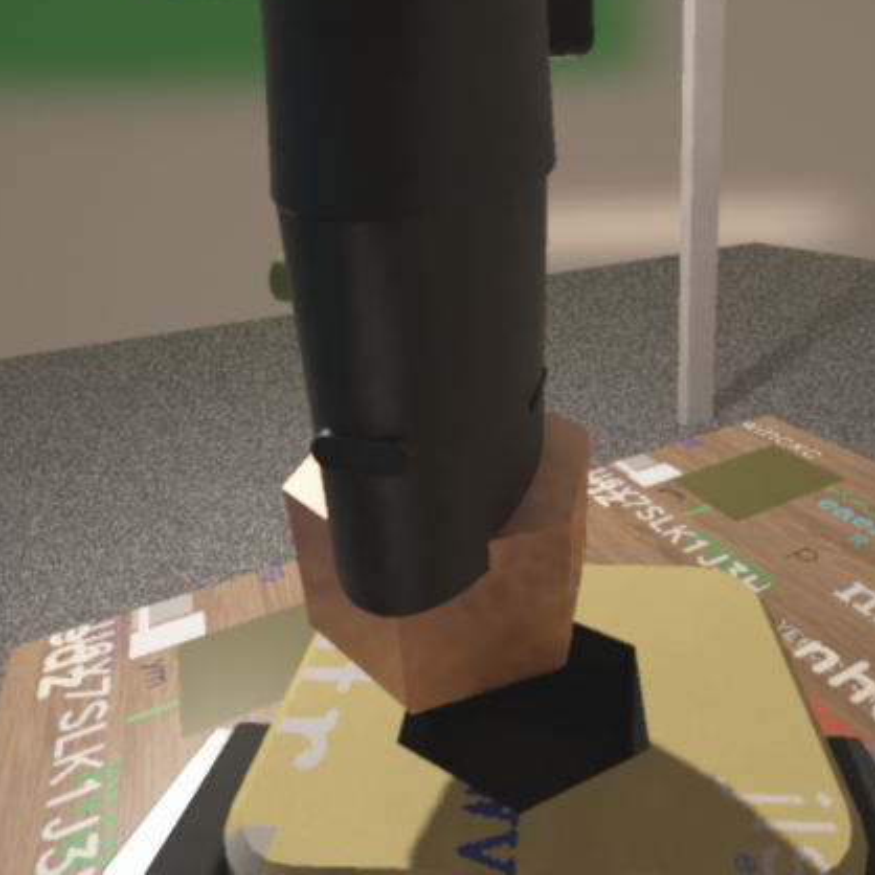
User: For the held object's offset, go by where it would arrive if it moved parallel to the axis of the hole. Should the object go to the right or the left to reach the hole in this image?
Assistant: The right
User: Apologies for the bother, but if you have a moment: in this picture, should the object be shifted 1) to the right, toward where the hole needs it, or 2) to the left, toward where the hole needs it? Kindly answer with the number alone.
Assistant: 1
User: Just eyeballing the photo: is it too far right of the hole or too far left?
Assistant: It's too far left.
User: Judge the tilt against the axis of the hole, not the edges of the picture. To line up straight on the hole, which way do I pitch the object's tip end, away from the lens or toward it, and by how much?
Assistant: Toward the lens, 8°
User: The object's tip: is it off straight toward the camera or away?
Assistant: Away, by 8°.
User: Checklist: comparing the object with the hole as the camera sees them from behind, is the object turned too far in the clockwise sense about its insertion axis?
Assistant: Yes
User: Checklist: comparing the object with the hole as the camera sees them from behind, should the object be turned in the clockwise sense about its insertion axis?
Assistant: No
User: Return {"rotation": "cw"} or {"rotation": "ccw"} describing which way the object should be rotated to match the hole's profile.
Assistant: {"rotation": "ccw"}
